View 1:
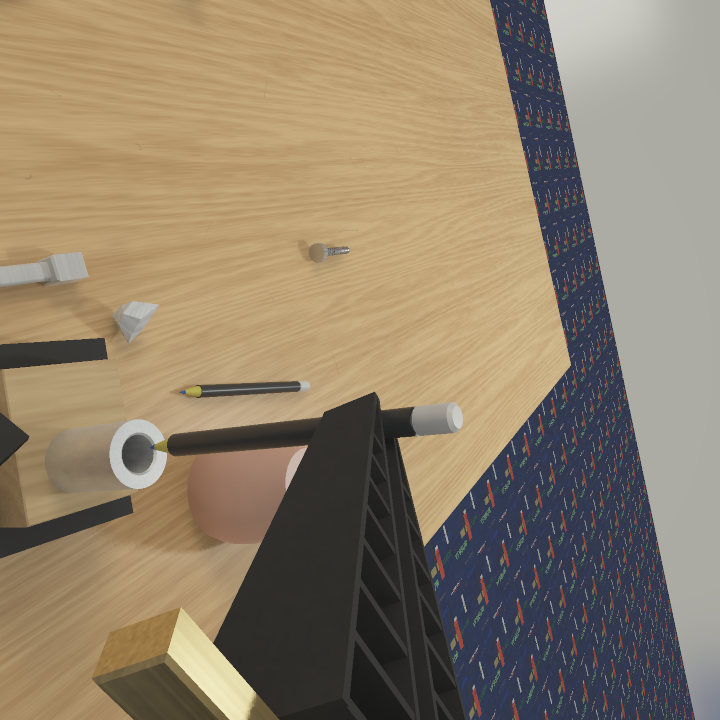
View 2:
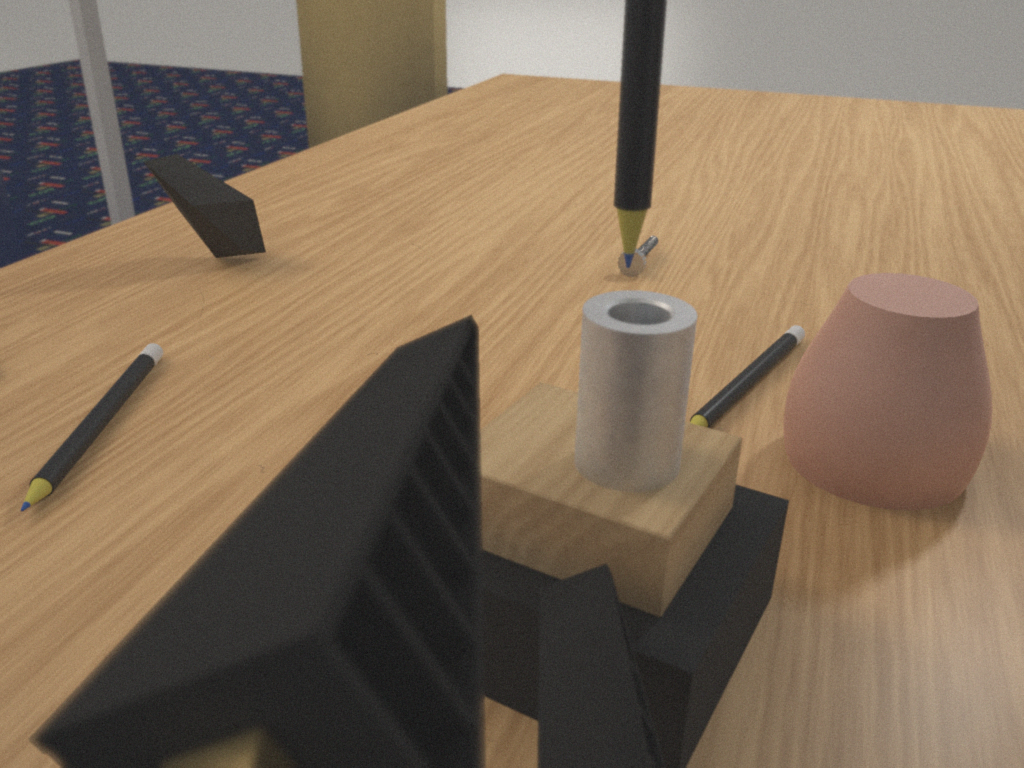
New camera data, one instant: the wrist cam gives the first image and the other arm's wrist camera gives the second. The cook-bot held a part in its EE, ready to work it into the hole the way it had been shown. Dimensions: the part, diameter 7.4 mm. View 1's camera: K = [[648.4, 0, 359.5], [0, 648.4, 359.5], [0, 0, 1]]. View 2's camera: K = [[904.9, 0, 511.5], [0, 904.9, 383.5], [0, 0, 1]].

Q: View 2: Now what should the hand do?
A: Move the part 0.31 cm to the right and 0.21 cm away from the viewer. Then push it straight in.
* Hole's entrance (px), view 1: (139, 453)
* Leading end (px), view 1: (150, 447)
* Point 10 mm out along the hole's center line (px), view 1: (158, 451)
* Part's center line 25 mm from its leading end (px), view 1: (201, 442)
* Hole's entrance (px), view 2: (639, 310)
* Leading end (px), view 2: (628, 267)
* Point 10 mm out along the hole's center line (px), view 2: (643, 265)
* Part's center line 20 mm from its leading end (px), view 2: (634, 169)
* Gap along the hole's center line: 1.02 cm
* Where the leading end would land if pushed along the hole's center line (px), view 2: (624, 313)
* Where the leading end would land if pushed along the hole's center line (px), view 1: (131, 449)
